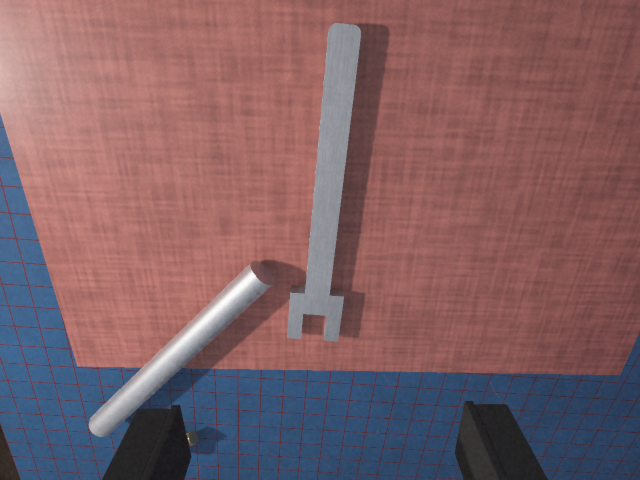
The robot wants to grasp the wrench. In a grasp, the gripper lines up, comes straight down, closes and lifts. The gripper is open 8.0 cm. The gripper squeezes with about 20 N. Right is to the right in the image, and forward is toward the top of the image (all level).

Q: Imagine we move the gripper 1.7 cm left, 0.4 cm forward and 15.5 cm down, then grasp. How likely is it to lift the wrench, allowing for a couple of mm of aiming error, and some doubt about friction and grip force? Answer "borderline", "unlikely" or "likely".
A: likely

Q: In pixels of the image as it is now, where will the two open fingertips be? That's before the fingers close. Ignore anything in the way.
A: (232, 219) and (356, 218)

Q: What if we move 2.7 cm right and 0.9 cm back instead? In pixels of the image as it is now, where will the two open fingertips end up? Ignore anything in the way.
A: (279, 451) and (542, 448)

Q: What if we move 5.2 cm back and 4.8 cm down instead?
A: (234, 420) and (407, 417)

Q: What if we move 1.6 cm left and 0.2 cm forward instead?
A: (131, 426) and (405, 423)
